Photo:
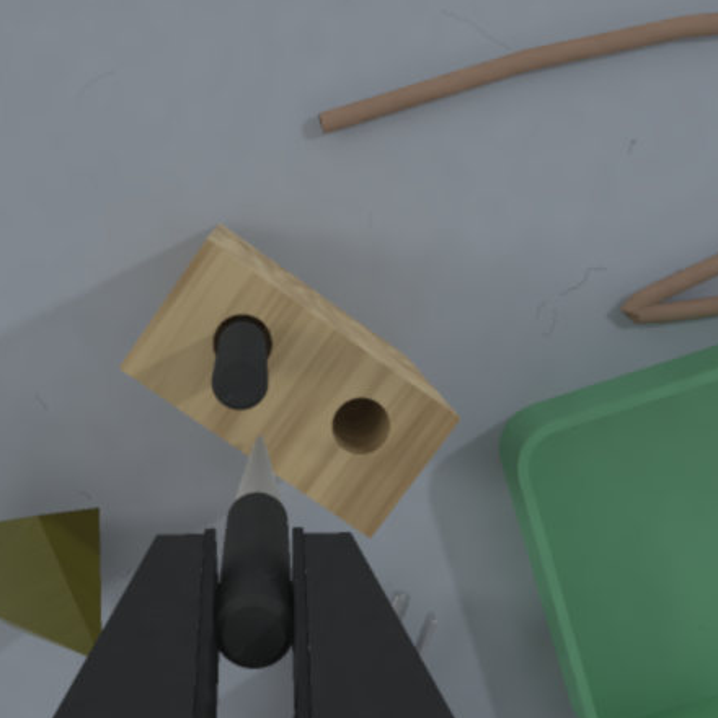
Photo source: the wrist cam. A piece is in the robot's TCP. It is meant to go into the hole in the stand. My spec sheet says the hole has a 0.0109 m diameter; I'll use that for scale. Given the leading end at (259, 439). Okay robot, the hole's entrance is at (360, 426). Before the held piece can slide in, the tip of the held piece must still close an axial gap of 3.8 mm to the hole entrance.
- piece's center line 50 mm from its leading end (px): (257, 520)
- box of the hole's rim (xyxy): [331, 397, 390, 454]
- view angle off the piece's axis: 13 degrees
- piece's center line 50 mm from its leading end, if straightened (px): (262, 520)
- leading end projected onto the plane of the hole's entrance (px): (259, 434)

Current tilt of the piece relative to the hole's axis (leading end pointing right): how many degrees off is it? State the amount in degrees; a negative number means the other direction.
1

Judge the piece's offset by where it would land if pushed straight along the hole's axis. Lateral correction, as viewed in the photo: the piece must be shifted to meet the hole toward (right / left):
Right

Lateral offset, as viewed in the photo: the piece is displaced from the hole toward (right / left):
Left

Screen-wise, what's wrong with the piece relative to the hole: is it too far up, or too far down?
It's too far down on the screen.

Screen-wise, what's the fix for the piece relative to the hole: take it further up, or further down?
Take it further up on the screen.
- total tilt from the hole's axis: 1 degree
